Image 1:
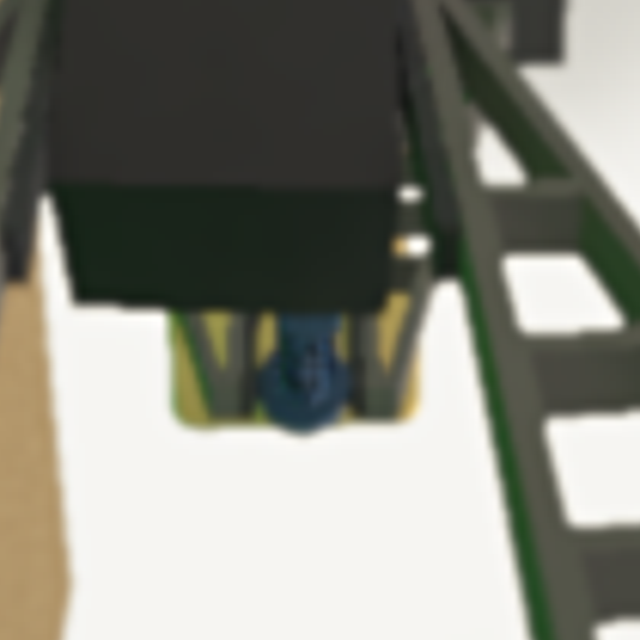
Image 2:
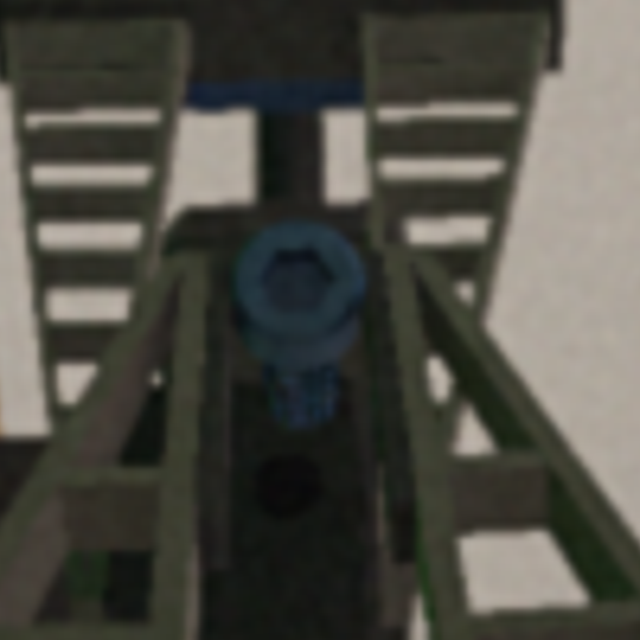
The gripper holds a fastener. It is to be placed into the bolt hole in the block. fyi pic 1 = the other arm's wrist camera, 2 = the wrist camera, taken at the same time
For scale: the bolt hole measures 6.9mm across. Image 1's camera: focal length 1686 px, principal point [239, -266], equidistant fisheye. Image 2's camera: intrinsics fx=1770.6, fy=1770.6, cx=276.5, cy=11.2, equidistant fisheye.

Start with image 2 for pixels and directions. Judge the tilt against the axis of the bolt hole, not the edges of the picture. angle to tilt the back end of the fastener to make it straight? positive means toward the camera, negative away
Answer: -8°

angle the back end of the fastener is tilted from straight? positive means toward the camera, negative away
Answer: +8°

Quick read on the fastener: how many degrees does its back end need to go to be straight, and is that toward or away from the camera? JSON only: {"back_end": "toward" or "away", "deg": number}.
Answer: {"back_end": "away", "deg": 8}

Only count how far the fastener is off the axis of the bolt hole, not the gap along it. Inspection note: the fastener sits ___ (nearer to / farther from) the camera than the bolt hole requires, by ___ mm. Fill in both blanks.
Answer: Nearer to, 2 mm

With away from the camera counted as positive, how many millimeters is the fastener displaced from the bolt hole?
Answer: -2 mm

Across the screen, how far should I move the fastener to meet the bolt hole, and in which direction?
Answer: 2 mm to the left
